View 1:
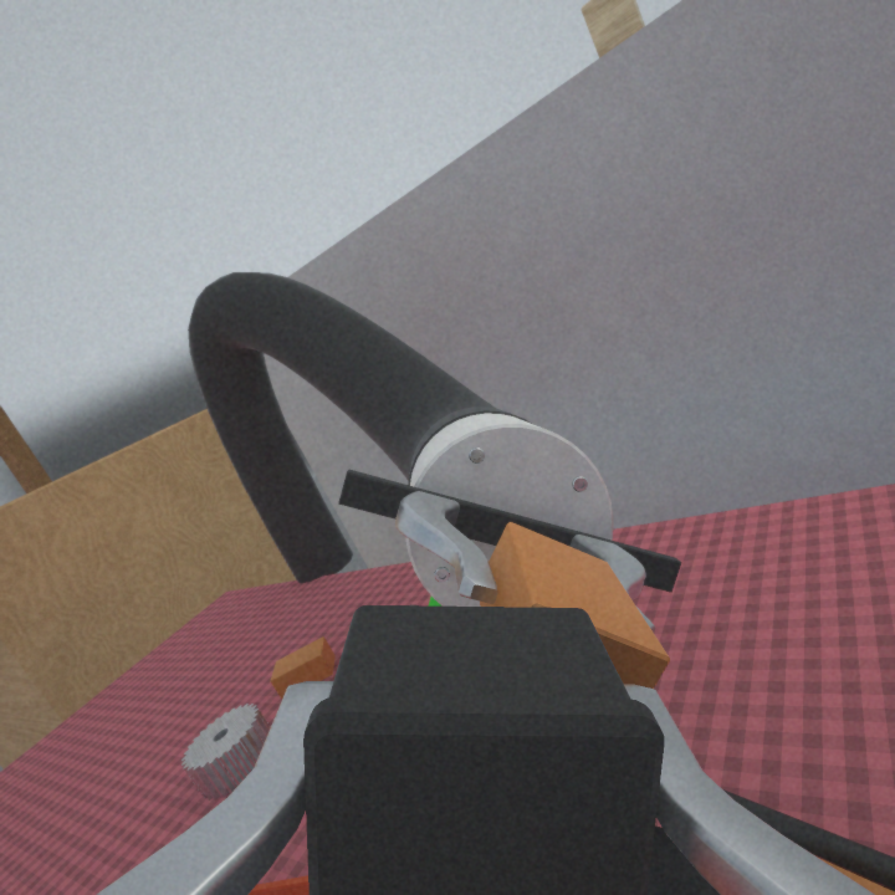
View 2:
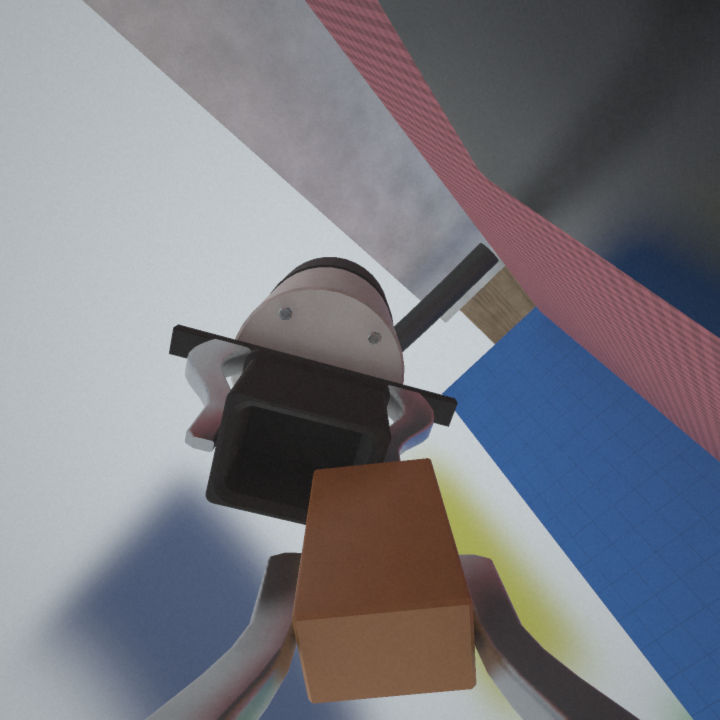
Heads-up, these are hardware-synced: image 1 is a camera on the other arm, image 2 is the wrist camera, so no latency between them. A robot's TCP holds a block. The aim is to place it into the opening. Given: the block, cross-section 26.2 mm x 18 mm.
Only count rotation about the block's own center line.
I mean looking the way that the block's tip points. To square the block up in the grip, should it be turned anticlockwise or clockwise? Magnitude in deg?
Clockwise, 8°
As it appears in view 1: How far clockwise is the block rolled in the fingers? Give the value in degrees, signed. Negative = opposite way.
8
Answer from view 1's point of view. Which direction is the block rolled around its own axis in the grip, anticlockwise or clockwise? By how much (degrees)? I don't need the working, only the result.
Clockwise, 8°
